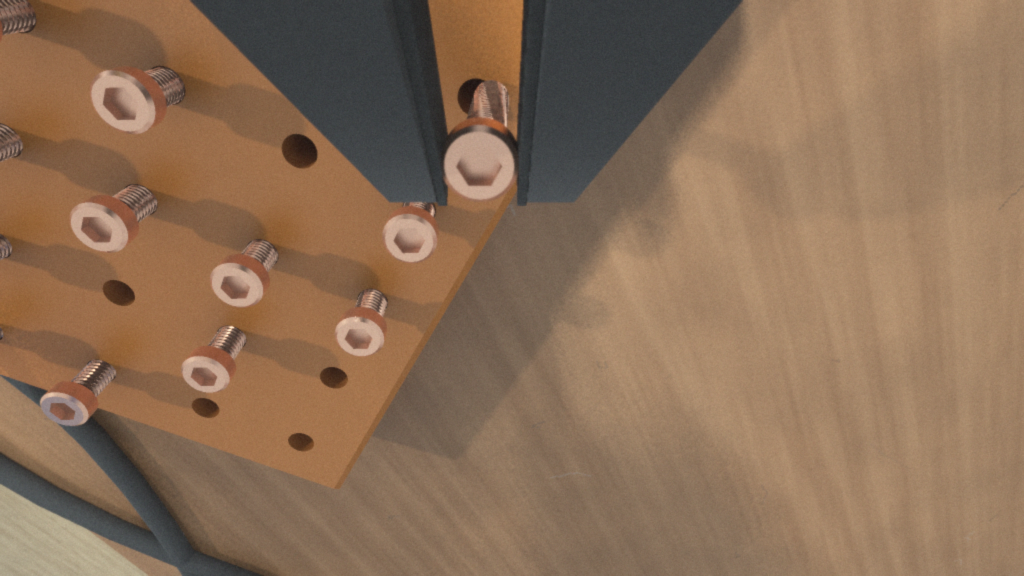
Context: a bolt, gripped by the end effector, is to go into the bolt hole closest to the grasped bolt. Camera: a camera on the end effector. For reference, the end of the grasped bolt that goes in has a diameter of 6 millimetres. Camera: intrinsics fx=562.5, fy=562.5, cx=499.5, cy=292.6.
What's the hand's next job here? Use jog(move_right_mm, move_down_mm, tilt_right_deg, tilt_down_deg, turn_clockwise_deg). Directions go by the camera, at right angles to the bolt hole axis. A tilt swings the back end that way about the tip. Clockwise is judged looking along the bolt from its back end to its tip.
jog(-2.6, 0.3, 1, 0, 0)
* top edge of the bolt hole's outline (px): [475, 78]
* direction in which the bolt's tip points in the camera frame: [0.03, -0.53, 0.85]
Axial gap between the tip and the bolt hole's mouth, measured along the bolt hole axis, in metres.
Unclear when looking along the axis: about 0.0000 to 0.0060 m. A look from the side would settle it.
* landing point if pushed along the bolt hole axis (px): [491, 96]
